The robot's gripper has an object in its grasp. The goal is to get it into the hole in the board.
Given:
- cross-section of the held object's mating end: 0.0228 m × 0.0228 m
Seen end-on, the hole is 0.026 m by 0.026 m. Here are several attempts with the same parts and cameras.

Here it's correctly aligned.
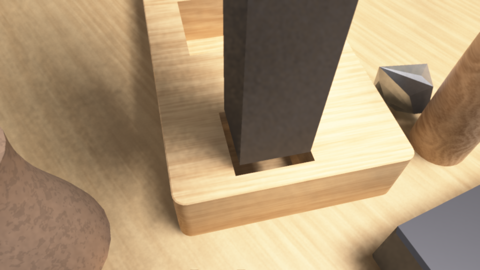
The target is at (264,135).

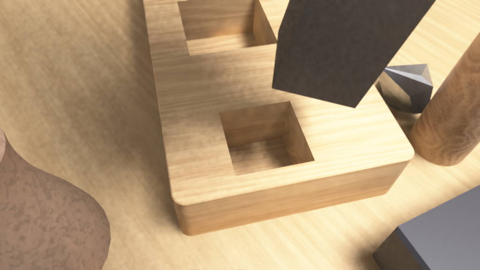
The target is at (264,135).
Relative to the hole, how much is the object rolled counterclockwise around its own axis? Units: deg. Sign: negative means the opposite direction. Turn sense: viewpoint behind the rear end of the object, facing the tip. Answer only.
-21
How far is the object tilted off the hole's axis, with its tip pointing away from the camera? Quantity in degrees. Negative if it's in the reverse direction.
1
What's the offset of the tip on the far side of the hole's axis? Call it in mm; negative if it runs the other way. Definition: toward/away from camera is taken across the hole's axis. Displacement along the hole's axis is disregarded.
5.4
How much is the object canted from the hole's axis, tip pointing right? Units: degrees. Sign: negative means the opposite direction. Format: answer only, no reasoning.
-10
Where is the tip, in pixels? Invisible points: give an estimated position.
(313,70)

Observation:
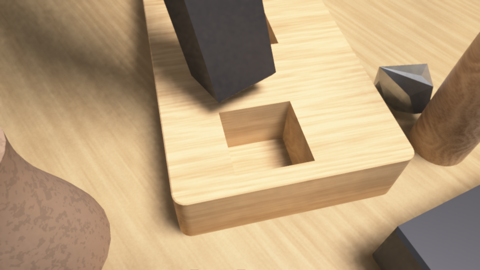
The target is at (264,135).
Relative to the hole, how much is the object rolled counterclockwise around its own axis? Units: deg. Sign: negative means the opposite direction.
17
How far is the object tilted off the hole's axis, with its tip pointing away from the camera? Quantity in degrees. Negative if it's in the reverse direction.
-10
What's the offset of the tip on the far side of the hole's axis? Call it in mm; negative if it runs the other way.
21.6
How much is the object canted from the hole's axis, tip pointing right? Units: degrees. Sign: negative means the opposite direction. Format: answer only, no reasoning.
15
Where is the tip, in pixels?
(232,76)

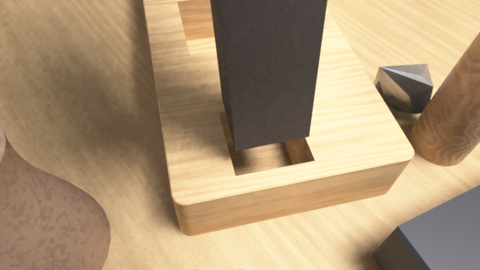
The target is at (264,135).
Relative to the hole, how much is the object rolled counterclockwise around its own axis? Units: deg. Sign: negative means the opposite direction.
-2
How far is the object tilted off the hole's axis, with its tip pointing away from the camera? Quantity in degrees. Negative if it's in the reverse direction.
-3
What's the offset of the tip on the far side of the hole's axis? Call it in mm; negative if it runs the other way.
1.6
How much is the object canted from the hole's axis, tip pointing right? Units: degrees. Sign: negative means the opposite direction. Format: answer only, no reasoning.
5
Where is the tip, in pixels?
(263,119)

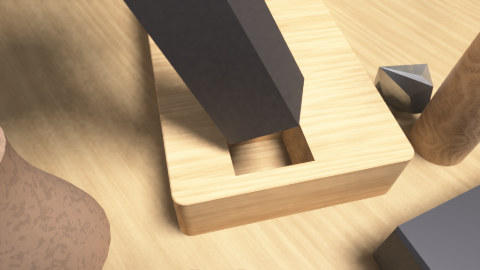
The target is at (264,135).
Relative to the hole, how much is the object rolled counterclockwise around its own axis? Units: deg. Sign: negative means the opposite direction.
-22
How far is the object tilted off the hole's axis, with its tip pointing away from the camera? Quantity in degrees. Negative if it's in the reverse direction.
-10
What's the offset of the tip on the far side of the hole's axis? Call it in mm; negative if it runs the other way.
2.1
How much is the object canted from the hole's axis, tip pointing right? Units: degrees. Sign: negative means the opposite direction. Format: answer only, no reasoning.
32
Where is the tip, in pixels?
(269,113)

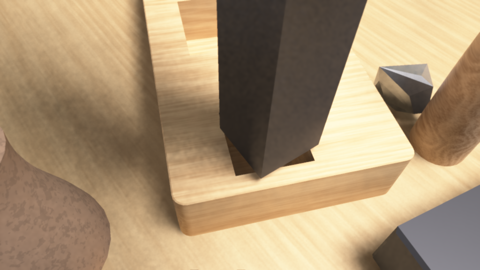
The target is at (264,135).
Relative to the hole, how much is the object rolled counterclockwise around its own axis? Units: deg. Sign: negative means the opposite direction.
21
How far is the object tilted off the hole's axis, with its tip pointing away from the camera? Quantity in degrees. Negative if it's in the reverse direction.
0
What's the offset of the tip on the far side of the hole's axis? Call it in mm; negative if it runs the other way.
-2.1
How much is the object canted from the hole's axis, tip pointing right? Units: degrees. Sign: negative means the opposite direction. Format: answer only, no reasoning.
0
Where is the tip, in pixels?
(268,138)

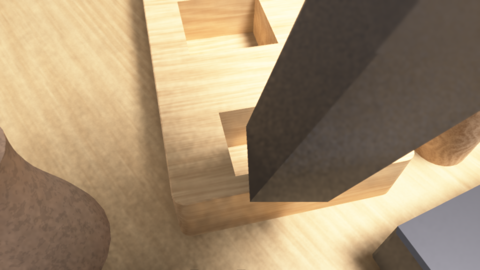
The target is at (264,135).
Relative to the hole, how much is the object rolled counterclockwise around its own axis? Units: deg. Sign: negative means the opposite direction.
-10
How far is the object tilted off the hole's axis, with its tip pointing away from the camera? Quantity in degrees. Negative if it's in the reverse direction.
11
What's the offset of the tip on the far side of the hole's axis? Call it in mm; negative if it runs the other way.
-14.0
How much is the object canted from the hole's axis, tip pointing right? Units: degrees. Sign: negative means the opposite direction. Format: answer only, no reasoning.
-11
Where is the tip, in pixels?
(284,164)

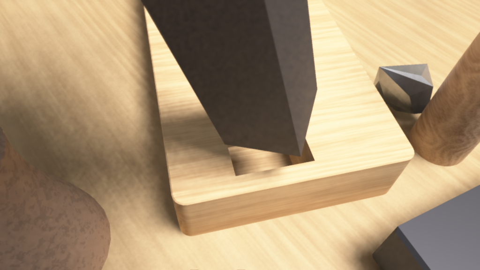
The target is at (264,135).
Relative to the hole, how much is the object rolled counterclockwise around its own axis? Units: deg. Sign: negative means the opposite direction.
-31
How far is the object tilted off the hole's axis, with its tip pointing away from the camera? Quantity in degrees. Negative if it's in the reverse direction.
9
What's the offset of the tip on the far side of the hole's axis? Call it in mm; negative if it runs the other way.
-3.1
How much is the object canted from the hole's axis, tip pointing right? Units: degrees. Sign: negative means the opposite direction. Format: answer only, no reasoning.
14
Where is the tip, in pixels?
(272,118)
